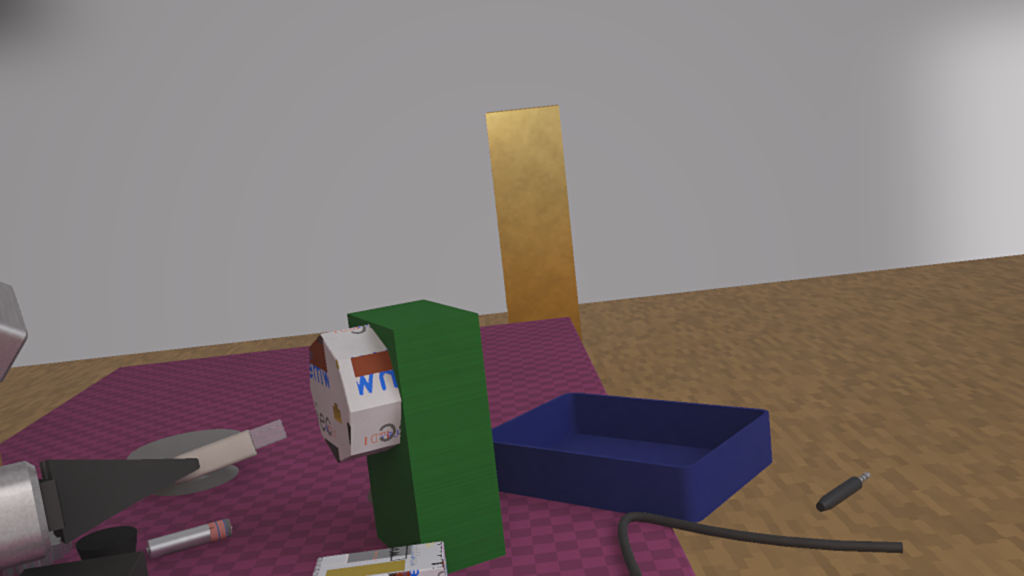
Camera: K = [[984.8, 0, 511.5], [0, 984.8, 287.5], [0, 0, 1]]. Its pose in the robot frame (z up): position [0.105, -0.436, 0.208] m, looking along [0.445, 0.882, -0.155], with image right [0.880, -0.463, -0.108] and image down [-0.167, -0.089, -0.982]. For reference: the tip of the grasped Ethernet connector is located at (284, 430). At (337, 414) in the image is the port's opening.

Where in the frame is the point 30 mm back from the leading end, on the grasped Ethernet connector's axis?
(220, 454)
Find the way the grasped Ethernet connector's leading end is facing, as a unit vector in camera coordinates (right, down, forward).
[0.91, -0.32, 0.26]
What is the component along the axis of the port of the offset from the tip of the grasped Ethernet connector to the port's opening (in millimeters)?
27 mm
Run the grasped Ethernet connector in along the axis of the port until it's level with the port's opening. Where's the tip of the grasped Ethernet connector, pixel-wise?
(339, 417)
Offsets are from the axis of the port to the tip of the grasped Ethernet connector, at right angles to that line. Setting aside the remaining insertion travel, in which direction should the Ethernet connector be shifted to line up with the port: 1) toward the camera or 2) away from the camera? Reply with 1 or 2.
2
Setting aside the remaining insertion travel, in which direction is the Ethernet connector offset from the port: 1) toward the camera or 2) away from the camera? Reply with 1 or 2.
1
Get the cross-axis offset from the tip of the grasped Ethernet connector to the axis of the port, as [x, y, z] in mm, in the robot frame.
[0.0, 3.0, 0.7]
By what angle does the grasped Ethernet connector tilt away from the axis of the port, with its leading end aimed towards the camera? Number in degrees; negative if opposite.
+12
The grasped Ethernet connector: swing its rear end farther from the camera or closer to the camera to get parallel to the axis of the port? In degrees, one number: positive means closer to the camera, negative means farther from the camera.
+12
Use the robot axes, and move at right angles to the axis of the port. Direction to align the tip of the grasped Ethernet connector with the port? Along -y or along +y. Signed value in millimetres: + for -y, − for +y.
-3
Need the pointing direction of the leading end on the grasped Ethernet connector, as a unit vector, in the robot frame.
[0.97, -0.16, 0.18]
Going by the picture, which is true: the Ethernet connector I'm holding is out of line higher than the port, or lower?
lower
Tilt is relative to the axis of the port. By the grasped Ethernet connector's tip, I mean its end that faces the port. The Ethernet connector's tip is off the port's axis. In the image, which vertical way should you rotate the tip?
Down
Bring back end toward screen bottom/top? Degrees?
Toward screen top, 8°
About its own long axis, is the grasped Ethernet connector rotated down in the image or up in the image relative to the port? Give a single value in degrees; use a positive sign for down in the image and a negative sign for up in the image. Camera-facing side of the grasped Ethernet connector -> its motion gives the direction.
-14
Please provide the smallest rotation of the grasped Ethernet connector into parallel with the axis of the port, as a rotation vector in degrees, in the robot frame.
[0, 10, 9]
